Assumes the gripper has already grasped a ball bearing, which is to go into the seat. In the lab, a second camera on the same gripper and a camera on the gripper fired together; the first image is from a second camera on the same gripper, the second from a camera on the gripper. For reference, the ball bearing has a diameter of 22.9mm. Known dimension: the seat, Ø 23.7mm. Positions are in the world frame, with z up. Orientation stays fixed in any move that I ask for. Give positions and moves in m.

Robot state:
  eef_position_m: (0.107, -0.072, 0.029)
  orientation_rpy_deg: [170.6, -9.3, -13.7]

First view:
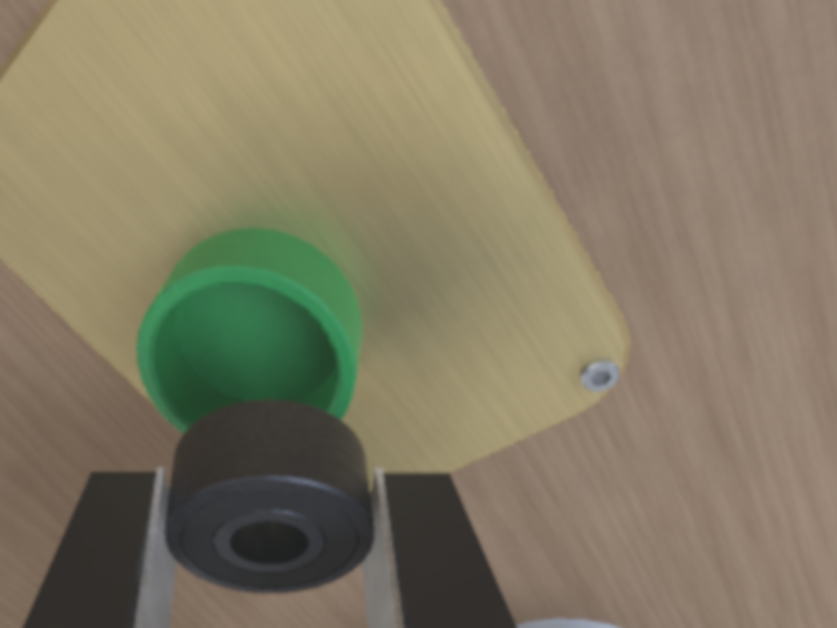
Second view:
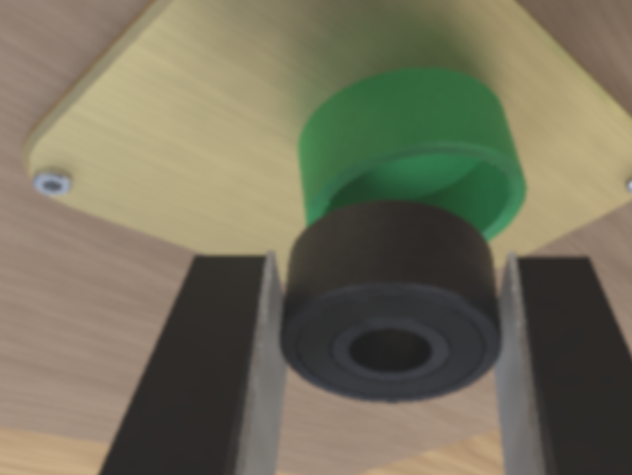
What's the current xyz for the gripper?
(0.107, -0.072, 0.029)

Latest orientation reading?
[170.6, -9.3, -13.7]
